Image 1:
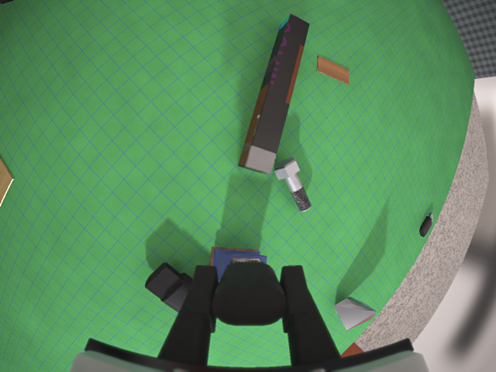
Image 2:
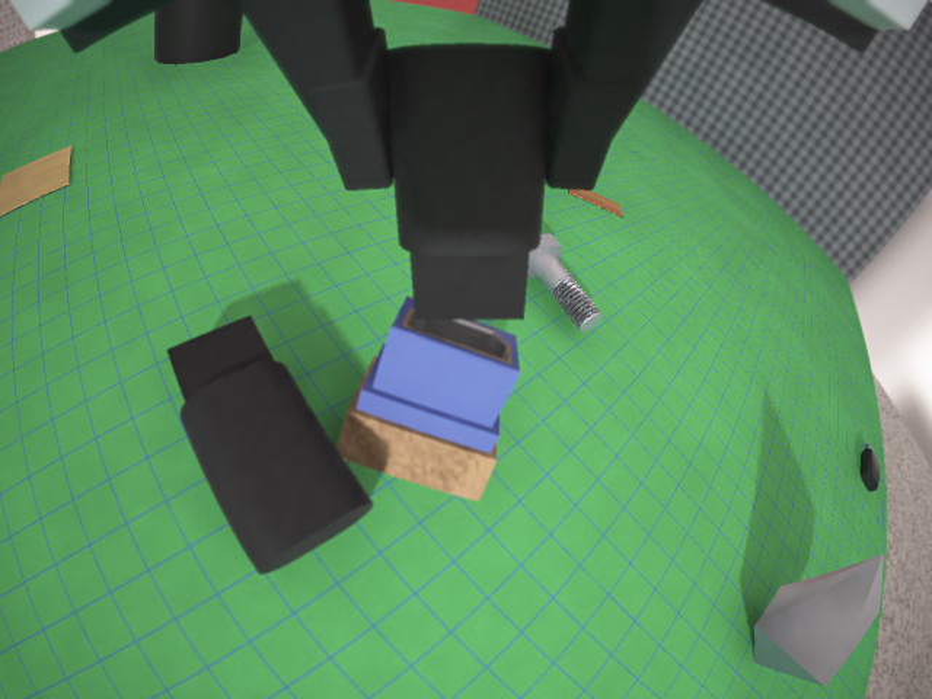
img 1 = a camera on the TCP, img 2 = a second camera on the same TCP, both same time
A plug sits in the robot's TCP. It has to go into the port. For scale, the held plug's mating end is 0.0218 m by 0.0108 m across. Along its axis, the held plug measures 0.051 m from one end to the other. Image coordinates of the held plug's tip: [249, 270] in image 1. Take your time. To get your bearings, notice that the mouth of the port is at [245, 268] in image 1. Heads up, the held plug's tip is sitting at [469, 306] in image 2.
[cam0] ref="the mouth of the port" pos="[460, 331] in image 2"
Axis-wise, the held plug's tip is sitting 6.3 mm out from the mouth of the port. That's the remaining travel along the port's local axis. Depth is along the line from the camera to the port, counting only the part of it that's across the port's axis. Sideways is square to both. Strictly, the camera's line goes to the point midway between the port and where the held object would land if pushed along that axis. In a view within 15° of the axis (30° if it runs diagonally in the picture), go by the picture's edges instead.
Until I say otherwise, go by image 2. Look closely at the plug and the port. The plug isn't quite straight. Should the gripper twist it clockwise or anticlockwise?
clockwise
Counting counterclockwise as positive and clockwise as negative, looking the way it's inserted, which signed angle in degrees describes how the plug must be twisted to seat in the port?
-4.6°
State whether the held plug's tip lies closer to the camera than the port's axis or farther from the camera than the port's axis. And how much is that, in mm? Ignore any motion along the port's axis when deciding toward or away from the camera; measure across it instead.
0.0 mm
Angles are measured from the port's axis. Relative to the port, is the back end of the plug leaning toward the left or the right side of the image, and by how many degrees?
Toward the left side, 18.9 degrees
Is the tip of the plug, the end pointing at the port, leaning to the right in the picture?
Yes
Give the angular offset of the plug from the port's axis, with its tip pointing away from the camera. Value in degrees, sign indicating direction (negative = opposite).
11.4
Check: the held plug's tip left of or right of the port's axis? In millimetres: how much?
left, 0.2 mm
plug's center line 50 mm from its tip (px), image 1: [249, 305]
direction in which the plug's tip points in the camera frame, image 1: [0.00, 0.12, 0.99]
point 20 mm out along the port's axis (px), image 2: [494, 247]
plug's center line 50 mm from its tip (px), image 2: [469, 53]
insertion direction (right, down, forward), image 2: [-0.35, 0.81, 0.47]
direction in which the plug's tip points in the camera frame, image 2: [0.00, 0.79, 0.61]
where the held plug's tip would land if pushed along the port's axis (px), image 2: [459, 330]
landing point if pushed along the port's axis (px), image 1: [245, 268]
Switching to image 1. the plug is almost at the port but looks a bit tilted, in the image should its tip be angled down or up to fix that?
its tip should be angled down.
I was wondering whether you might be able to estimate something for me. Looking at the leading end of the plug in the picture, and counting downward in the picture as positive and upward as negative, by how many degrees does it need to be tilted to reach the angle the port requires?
+14.6°
